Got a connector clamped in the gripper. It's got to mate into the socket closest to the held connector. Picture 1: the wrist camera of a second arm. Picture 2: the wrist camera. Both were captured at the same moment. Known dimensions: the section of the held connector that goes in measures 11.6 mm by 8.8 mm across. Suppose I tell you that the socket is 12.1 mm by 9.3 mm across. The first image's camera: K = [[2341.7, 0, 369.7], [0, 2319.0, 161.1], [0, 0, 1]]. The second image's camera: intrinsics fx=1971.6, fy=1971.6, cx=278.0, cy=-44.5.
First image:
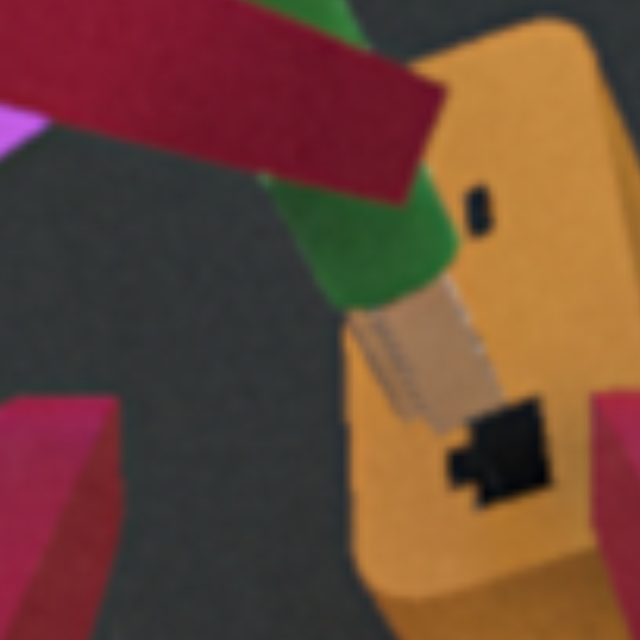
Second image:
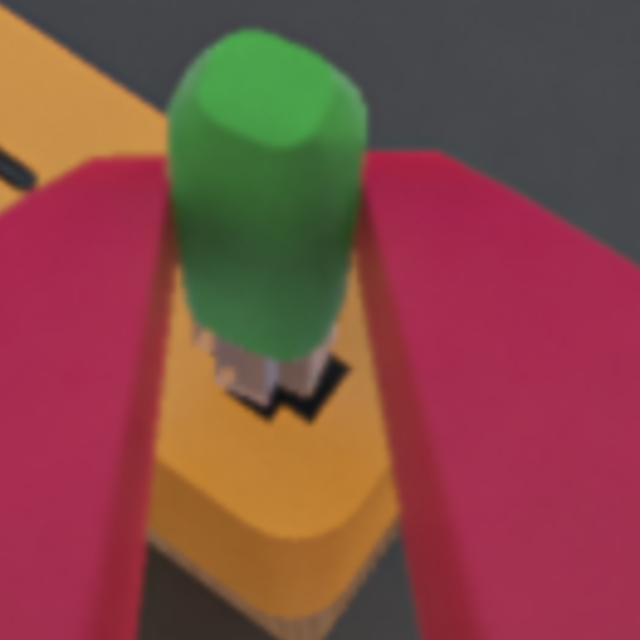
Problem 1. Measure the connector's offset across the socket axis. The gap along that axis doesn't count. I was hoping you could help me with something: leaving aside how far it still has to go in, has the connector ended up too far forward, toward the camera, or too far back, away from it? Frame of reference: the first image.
back
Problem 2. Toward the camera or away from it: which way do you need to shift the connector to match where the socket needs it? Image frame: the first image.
Toward
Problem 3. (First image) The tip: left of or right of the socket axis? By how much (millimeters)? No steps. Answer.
1.3 mm left
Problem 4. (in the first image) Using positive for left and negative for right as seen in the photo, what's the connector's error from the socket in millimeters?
+1.3 mm
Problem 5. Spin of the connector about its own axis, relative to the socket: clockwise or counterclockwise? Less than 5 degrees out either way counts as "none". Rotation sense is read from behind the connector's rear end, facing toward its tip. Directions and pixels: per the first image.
Counterclockwise
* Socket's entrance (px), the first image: (508, 451)
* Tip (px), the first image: (456, 382)
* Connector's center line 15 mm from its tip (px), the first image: (389, 254)
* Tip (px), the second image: (265, 341)
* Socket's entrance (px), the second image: (281, 360)
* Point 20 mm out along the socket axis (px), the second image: (282, 292)
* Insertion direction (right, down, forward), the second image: [-0.01, 0.48, 0.88]
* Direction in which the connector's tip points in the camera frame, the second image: [-0.01, 0.48, 0.88]
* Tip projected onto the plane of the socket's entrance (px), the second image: (265, 368)
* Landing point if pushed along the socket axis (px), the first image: (491, 450)
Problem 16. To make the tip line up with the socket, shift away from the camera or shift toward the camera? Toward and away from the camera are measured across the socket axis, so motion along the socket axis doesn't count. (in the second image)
Away
